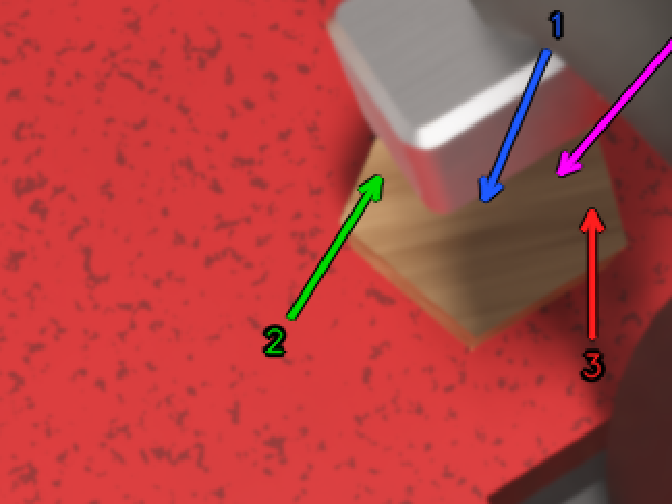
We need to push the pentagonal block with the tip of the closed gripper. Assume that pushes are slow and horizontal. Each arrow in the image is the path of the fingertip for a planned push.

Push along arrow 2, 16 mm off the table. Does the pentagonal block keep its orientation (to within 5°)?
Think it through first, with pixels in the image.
The push goes from [291, 317] to [377, 179].
In the image, it goes mostly up.
The center of mass is at [483, 205].
The push's line passes left of the center of mass.
Pushing up, left of the center of mass, turns it clockwise.
Answer: No.
